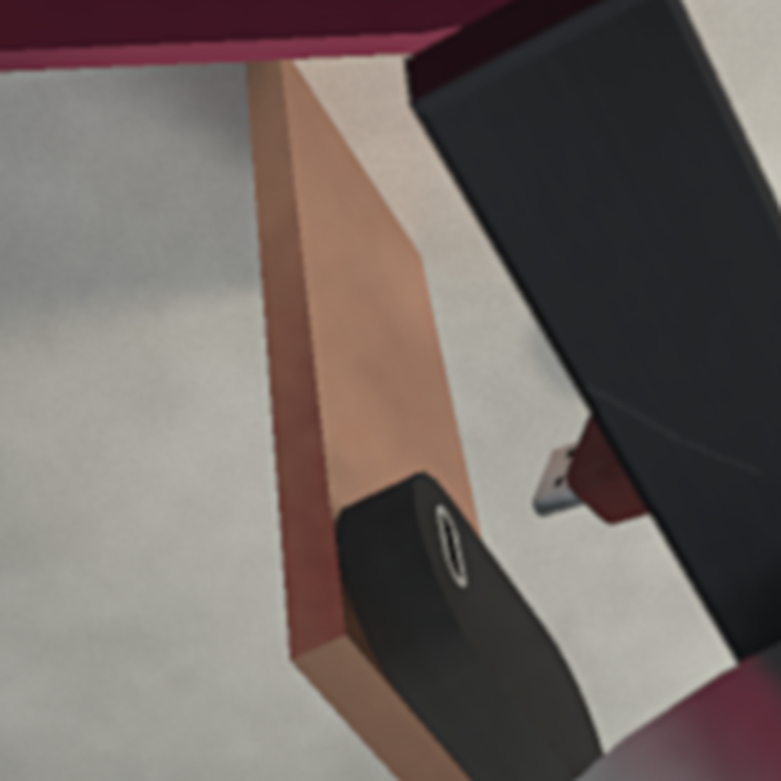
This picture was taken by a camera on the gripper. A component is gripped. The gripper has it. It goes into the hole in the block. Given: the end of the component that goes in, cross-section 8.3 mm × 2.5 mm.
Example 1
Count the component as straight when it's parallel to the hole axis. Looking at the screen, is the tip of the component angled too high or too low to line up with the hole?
Too high
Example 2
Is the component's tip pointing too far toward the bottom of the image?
No
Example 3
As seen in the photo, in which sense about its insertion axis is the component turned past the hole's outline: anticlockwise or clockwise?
clockwise
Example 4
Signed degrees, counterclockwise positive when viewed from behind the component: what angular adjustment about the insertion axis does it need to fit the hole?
+8
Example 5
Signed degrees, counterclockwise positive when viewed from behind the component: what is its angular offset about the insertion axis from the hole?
-8
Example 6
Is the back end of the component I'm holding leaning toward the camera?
Yes.
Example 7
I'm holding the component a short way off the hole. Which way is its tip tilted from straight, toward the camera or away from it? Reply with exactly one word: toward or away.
away
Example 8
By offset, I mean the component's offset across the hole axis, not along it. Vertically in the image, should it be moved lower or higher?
Lower
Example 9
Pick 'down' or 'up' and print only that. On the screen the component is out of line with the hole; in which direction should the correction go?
down
